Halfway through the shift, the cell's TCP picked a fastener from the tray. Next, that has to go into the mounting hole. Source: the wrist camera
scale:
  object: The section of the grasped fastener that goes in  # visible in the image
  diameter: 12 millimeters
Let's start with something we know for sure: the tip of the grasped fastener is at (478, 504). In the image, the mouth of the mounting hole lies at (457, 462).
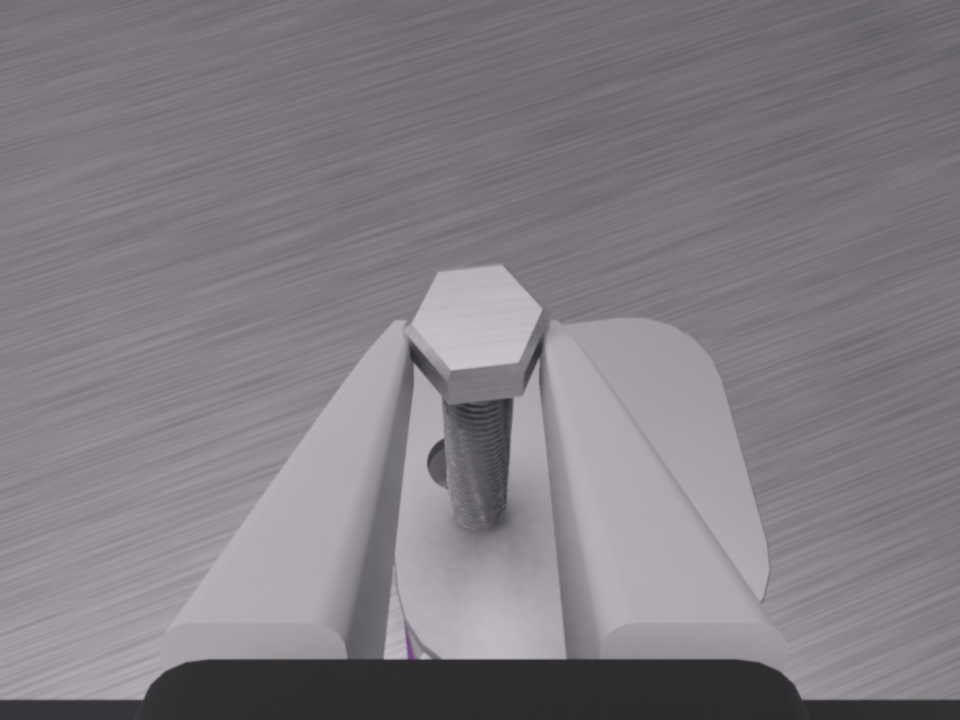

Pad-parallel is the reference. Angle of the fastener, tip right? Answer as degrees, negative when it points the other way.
0

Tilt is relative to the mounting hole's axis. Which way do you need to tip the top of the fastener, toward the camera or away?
away

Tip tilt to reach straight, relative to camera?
2° toward the camera.

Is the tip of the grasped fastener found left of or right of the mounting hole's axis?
Right

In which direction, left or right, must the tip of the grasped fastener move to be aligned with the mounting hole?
Left

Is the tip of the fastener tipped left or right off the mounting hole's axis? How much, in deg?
Left, 1°

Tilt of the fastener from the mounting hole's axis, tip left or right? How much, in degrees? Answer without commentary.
Left, 1°

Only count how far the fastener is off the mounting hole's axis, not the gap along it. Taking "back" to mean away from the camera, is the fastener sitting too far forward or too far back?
too far forward

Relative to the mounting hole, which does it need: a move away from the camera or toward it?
away
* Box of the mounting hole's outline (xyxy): [426, 434, 487, 490]
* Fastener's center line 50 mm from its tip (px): (477, 397)
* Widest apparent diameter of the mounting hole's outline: 61 px
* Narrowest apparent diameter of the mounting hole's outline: 55 px
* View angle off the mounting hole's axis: 25°
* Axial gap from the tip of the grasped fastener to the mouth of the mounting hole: 1.2 mm
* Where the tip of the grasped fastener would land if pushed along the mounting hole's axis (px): (478, 506)
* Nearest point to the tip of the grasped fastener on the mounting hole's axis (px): (457, 459)
